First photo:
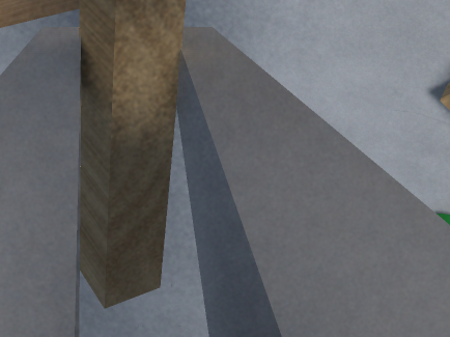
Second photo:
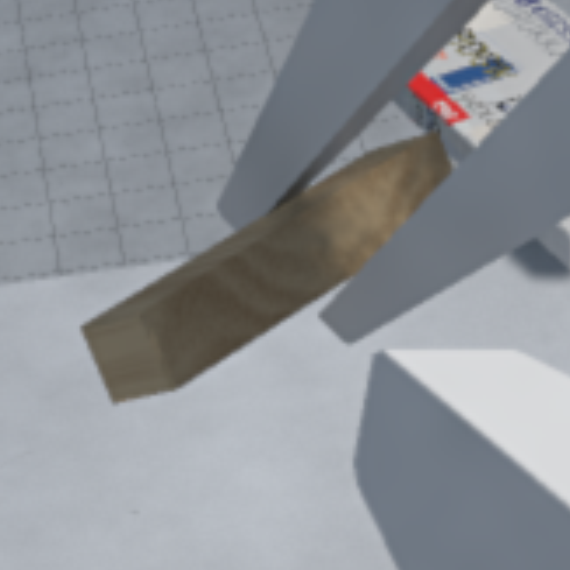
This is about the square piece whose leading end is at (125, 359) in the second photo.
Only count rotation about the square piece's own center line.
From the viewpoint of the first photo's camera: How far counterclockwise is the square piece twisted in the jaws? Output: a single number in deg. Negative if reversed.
26

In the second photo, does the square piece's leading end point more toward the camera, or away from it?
Toward

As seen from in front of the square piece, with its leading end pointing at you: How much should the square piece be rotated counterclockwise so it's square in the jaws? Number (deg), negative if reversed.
26

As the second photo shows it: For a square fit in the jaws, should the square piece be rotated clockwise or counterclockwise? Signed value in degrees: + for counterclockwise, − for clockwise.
26
